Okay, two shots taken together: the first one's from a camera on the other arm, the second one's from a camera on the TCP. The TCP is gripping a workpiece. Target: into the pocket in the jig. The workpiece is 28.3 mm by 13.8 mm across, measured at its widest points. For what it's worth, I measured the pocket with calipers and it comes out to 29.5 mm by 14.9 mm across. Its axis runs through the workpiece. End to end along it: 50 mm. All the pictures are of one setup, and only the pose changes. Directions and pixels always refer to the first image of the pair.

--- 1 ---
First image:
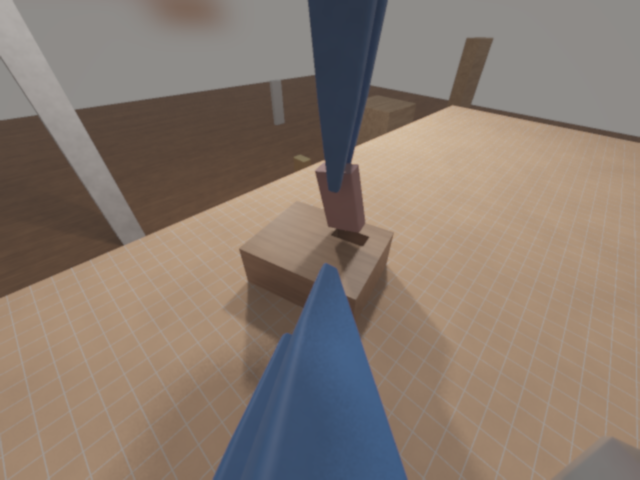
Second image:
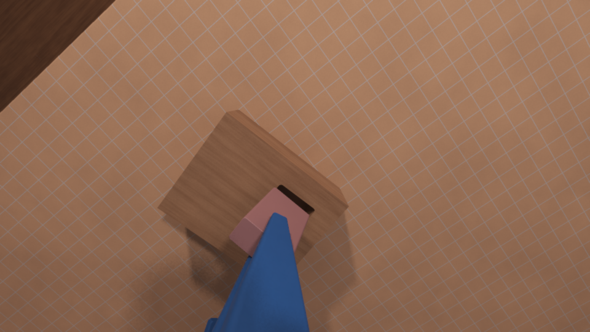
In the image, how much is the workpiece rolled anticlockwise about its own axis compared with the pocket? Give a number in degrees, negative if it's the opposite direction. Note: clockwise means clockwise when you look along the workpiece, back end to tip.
1

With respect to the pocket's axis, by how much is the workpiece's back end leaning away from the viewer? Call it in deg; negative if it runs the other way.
-1

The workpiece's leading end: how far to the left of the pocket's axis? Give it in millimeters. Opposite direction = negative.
4

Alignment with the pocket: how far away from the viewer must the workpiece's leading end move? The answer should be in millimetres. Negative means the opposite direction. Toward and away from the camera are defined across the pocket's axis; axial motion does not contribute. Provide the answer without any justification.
-1

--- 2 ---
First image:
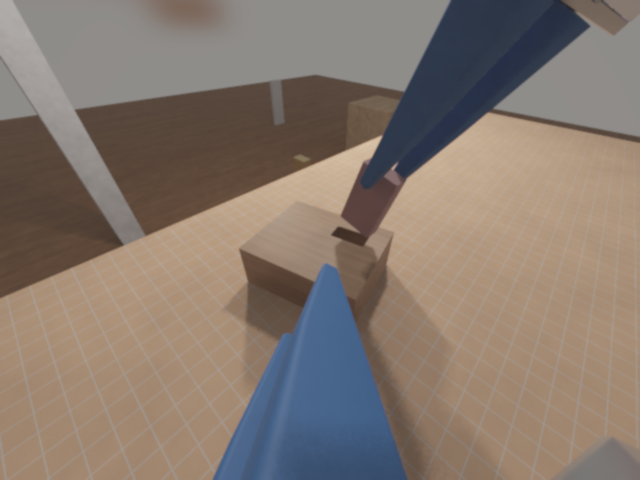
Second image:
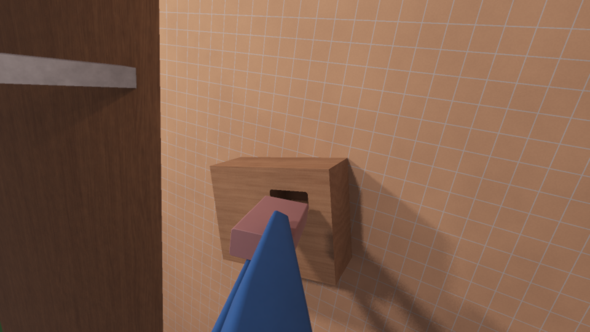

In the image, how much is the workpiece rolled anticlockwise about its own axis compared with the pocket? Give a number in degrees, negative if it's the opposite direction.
-12

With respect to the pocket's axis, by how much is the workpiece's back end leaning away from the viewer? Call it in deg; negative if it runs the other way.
-5

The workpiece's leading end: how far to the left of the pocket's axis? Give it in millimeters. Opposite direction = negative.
-5

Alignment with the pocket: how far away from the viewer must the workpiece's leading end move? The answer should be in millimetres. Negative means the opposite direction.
2

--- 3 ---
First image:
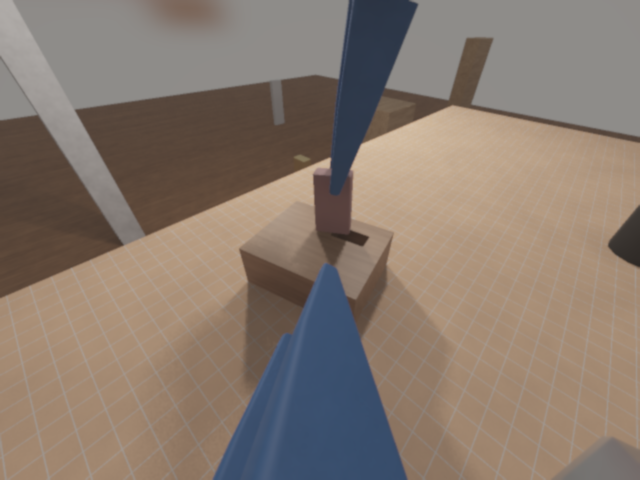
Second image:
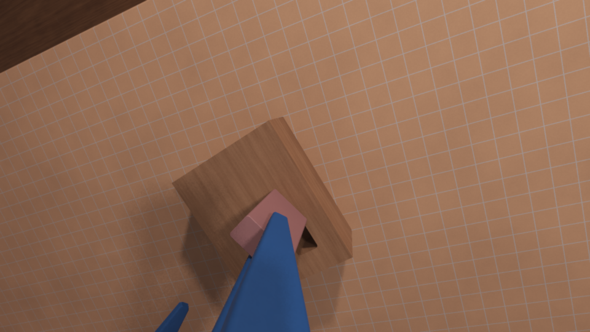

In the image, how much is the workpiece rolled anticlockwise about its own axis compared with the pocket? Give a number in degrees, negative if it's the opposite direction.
16

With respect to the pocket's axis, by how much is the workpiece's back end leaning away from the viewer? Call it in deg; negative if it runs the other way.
4

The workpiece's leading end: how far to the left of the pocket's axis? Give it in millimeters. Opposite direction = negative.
14

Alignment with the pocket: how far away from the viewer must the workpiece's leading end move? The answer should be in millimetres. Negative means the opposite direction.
-7
